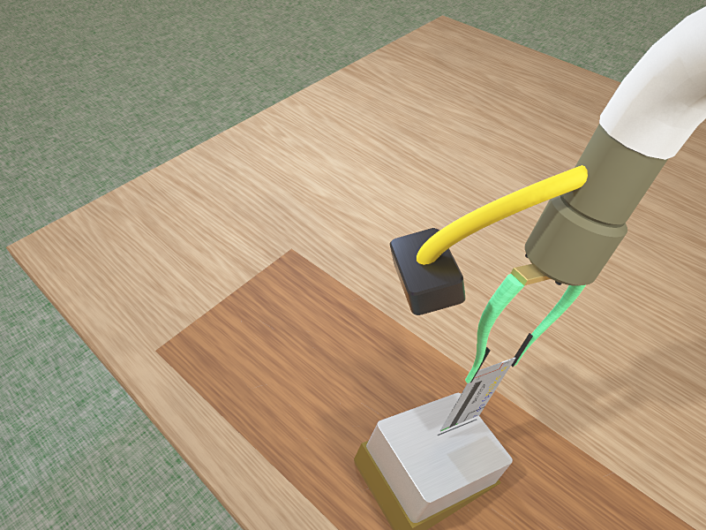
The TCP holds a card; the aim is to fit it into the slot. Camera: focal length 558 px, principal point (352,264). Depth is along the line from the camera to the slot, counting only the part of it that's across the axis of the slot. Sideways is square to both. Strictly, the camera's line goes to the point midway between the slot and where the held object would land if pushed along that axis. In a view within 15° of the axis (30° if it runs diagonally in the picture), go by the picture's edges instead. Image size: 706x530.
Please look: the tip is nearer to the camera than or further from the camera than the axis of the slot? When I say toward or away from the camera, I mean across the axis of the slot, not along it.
Nearer
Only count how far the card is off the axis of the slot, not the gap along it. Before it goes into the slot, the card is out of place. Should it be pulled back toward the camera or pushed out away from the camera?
Pushed out
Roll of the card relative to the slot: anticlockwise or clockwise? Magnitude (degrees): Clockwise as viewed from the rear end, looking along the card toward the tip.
1° anticlockwise
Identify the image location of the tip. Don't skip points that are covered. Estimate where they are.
(460,422)
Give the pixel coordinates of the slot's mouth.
(457,427)
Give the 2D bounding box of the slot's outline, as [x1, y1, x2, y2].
[437, 419, 476, 435]
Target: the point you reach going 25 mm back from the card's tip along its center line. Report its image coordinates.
(469,407)
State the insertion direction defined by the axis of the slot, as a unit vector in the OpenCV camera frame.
[-0.27, 0.75, 0.60]
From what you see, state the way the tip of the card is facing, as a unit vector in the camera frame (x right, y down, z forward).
[-0.26, 0.77, 0.58]
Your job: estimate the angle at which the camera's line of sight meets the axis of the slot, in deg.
43
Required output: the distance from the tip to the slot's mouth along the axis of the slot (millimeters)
13.0
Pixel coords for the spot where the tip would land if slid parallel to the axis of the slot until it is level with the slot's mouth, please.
(455,430)
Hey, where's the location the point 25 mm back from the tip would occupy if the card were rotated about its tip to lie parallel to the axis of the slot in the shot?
(470,407)
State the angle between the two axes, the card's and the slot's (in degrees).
2
